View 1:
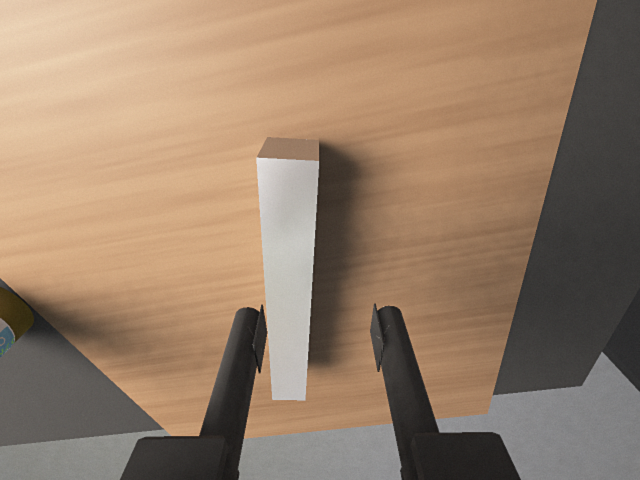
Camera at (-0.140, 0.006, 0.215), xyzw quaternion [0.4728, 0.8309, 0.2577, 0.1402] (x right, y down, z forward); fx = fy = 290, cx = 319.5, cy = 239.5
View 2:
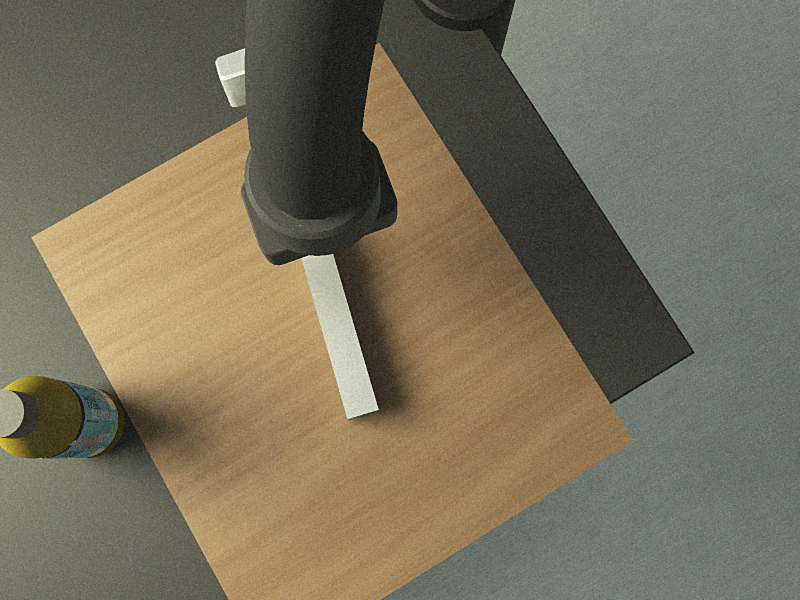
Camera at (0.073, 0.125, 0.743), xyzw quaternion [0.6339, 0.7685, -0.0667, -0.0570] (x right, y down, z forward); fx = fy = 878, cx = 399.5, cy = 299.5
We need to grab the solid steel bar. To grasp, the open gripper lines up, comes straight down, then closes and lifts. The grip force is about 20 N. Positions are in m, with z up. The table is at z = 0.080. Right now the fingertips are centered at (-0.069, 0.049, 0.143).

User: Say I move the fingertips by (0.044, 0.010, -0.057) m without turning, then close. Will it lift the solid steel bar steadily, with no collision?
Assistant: Yes

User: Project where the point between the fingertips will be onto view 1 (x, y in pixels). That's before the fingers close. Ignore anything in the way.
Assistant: (295, 293)
